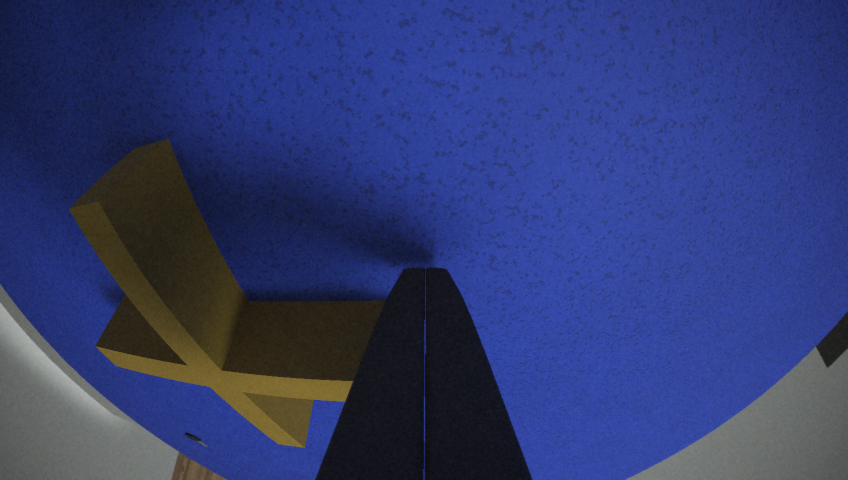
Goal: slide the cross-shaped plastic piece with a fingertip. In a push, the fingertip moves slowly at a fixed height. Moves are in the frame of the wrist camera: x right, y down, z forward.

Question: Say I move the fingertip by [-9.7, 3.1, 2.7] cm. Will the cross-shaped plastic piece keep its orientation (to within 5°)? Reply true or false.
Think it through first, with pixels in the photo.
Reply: The push goes from [425, 274] to [216, 330].
In the photo, it goes mostly left.
The center of mass is at [228, 344]. Projected to the push's height, it's at [236, 324].
The push's line passes through the center of mass.
Pushing left, through the center of mass, slides it with almost no turn.
Answer: true

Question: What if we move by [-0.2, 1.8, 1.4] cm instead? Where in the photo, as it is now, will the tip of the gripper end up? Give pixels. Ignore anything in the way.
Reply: [418, 319]

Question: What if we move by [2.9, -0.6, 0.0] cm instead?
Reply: [513, 254]

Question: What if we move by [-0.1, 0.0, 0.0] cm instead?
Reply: [422, 274]
